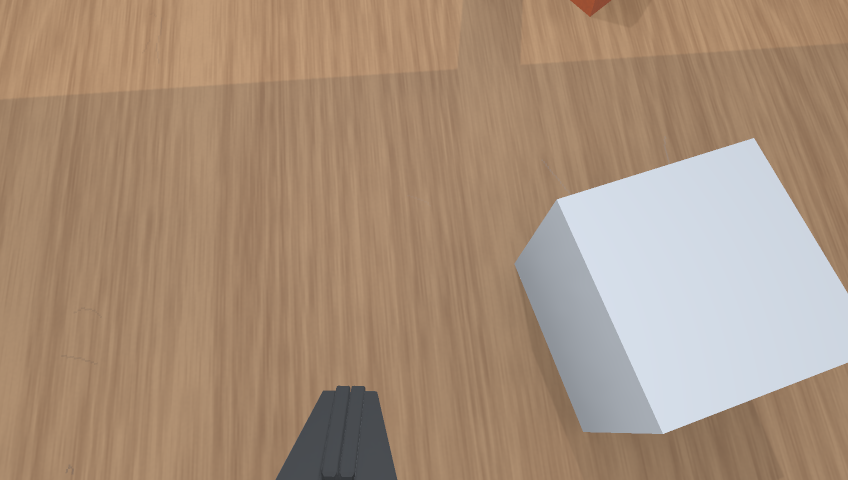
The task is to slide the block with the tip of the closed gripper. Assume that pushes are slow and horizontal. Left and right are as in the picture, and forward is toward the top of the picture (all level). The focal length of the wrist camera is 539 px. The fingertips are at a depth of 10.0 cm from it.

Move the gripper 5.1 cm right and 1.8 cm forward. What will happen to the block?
It slides along with almost no turn.

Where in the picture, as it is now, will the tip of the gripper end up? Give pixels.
(611, 320)

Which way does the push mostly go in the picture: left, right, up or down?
right

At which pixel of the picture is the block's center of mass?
(661, 297)

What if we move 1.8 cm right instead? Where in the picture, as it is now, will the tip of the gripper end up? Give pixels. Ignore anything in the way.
(451, 416)
